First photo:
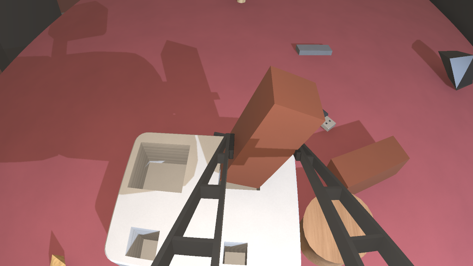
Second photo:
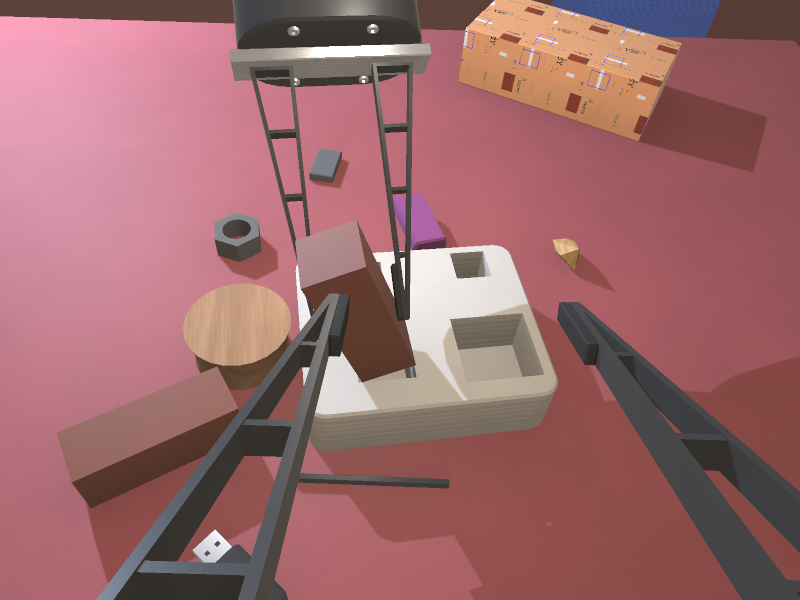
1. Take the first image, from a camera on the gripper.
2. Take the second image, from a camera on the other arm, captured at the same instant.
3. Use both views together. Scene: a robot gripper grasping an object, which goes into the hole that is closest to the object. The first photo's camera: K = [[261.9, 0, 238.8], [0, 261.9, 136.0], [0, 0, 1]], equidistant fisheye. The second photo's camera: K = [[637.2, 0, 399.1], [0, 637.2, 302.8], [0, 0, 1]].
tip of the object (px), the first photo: (240, 167)
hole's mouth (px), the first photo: (239, 171)
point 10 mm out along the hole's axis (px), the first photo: (240, 163)
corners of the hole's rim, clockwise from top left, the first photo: (221, 153), (260, 155), (260, 190), (217, 188)
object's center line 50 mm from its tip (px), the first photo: (275, 120)
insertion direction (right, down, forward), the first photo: [-0.03, 0.62, 0.79]
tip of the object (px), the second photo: (384, 351)
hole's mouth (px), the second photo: (383, 356)
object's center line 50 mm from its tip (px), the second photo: (348, 287)
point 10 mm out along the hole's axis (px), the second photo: (384, 343)
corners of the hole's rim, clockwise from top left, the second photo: (352, 336), (407, 331), (416, 377), (358, 382)
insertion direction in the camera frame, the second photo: [-0.06, 0.65, 0.76]
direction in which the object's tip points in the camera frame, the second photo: [0.28, 0.58, 0.77]
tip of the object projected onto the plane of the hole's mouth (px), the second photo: (383, 356)
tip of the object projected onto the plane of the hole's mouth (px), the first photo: (239, 170)
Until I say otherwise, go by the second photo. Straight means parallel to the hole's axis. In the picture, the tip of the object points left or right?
right
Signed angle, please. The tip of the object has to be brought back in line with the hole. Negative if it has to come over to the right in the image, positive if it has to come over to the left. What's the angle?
19°
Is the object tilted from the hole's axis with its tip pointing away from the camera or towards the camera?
away
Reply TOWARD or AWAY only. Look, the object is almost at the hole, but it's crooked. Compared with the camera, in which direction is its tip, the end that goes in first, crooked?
AWAY
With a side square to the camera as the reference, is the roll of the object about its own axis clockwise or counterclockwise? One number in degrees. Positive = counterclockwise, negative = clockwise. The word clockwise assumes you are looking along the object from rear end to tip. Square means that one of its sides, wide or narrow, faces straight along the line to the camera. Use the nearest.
-14
